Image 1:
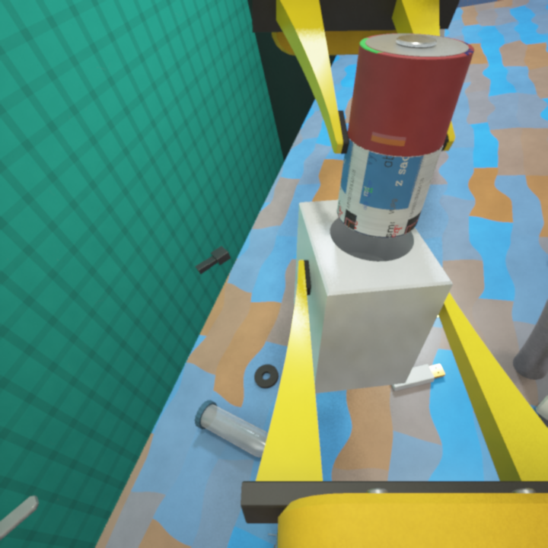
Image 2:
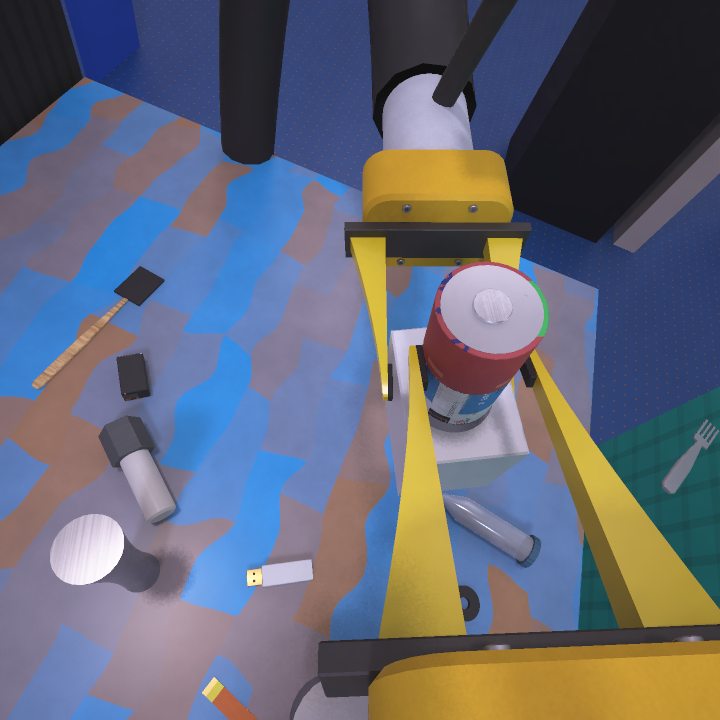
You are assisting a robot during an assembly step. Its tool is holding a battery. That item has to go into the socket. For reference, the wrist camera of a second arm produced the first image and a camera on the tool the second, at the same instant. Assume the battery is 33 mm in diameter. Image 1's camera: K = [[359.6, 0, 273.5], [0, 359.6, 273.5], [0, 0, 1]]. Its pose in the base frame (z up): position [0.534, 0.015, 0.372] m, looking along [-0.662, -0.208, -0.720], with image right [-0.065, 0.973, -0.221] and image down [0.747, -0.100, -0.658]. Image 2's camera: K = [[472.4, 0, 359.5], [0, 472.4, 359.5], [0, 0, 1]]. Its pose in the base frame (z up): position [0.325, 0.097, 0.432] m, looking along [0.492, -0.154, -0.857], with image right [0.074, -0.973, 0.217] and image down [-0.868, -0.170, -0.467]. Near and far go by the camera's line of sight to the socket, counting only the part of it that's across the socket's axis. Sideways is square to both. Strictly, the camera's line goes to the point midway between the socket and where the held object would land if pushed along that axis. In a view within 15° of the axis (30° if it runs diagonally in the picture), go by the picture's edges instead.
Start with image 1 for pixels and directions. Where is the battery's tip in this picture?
[376, 214]
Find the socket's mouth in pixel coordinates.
[371, 234]
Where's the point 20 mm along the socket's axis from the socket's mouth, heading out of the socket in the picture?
[380, 193]
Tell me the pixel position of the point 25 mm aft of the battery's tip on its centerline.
[389, 157]
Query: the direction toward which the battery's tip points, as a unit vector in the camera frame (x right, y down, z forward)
[0.00, 0.72, 0.69]
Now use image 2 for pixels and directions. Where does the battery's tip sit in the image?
[453, 385]
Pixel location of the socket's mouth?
[451, 391]
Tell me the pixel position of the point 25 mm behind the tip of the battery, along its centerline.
[466, 359]
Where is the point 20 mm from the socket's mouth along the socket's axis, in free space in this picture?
[460, 373]
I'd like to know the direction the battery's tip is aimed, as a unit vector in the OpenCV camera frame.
[0.00, 0.42, 0.91]
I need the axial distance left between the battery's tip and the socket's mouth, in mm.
9.6
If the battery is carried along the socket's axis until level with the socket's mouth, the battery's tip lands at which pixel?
[449, 394]
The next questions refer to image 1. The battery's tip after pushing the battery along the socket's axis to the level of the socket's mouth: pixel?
[372, 232]
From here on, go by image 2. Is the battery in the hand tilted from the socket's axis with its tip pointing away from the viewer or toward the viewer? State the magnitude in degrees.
0°
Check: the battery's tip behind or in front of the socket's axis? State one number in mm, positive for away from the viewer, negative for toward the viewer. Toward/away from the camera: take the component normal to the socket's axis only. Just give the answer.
-1.3
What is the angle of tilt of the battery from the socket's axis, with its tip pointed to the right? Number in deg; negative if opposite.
0
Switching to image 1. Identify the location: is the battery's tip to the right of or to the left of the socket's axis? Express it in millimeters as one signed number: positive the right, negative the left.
0.3
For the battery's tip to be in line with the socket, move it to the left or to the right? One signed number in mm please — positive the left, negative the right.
0.3
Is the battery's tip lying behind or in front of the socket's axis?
behind
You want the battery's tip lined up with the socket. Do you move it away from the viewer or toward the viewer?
toward
